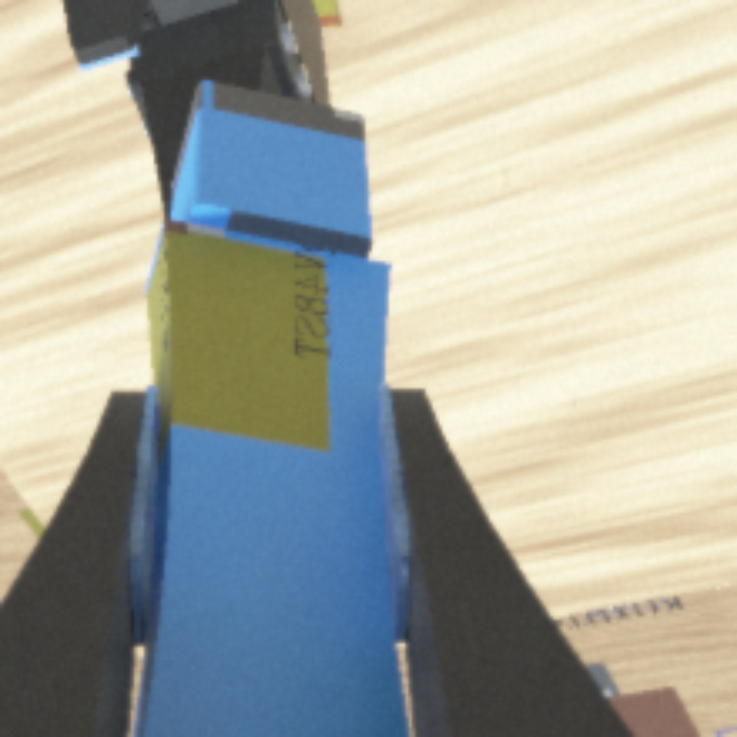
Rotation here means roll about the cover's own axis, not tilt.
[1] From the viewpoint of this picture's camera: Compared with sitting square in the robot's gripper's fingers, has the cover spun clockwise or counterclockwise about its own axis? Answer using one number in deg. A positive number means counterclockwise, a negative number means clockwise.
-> -14.4
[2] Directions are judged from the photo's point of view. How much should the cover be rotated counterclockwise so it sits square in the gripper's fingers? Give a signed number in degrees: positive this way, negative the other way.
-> 14.4
